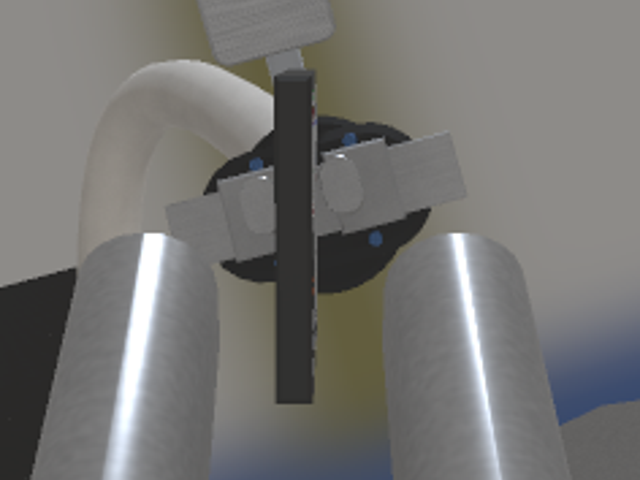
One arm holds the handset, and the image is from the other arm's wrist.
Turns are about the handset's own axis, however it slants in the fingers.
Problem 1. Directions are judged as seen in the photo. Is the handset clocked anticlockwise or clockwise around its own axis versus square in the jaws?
clockwise
